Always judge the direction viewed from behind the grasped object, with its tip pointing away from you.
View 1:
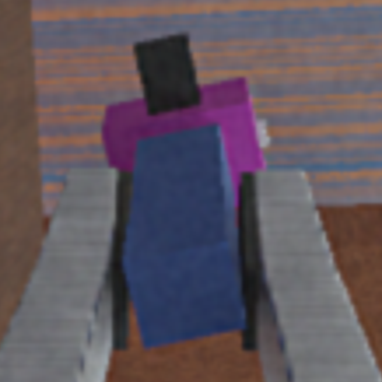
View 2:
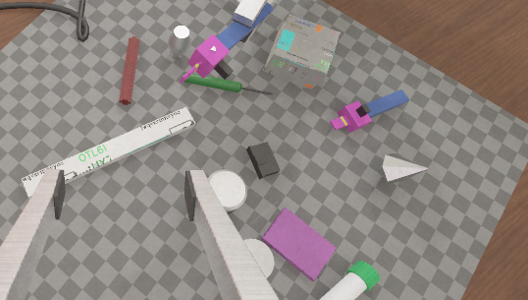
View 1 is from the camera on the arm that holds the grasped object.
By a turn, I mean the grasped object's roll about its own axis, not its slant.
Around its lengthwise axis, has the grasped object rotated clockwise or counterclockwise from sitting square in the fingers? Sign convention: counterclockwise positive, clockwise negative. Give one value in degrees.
13
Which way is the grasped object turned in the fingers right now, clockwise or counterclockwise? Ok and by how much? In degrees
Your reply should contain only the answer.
13 degrees counterclockwise
